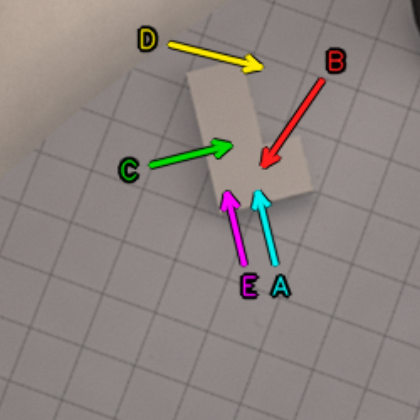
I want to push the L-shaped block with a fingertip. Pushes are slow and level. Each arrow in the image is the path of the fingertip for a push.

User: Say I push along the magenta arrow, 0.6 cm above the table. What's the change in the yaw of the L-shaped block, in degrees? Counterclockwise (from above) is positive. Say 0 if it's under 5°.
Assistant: -13
